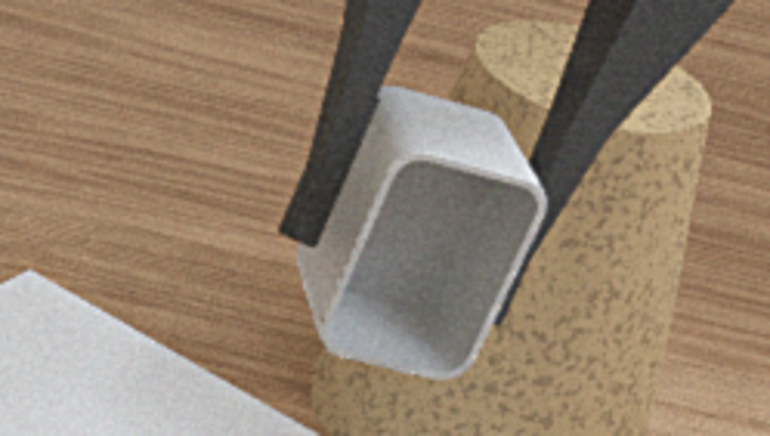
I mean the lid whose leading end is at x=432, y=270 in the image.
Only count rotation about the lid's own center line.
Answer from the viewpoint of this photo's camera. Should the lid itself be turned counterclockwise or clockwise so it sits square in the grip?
Clockwise
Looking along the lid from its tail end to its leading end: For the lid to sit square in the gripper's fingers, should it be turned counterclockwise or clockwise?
Counterclockwise
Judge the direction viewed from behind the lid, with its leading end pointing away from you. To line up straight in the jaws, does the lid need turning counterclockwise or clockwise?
Counterclockwise
